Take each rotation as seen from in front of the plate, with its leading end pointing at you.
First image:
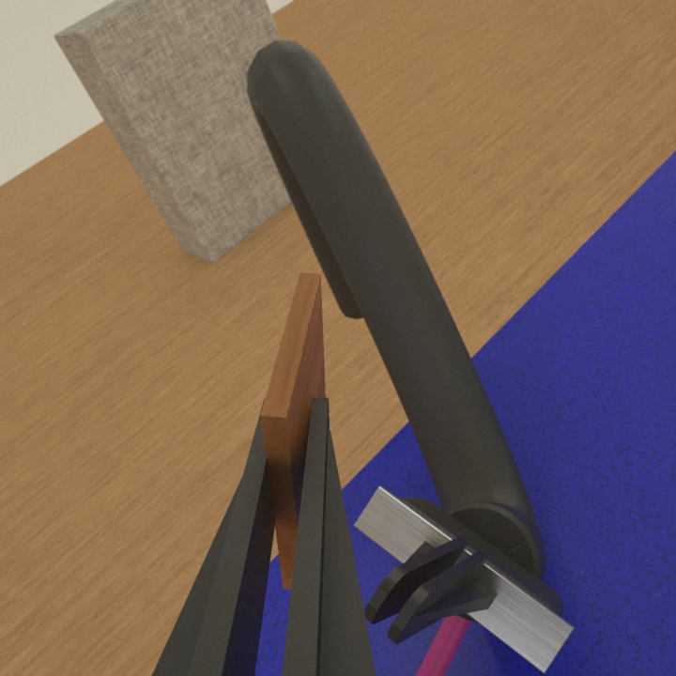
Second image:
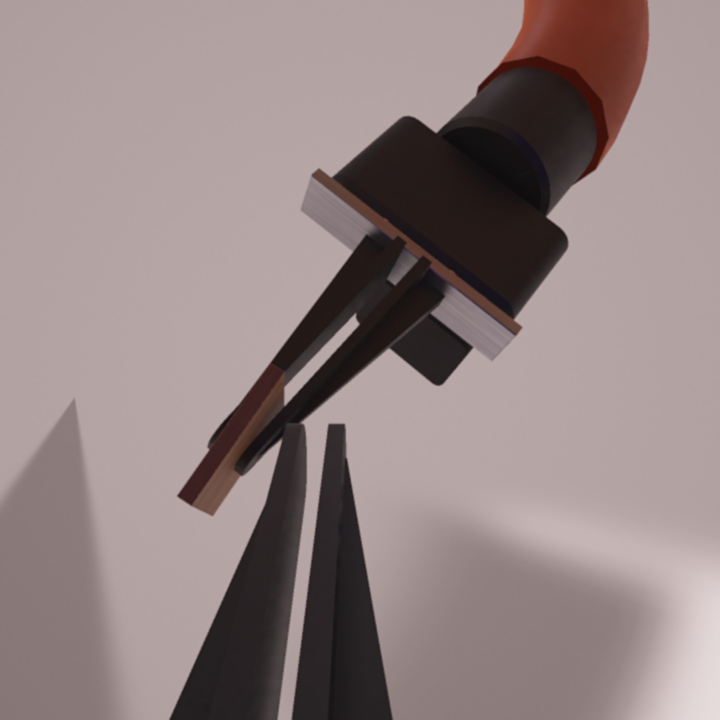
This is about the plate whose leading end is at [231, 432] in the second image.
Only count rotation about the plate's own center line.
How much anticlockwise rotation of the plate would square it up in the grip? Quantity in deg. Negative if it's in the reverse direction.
-6
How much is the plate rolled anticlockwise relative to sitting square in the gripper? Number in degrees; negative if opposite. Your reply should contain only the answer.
6
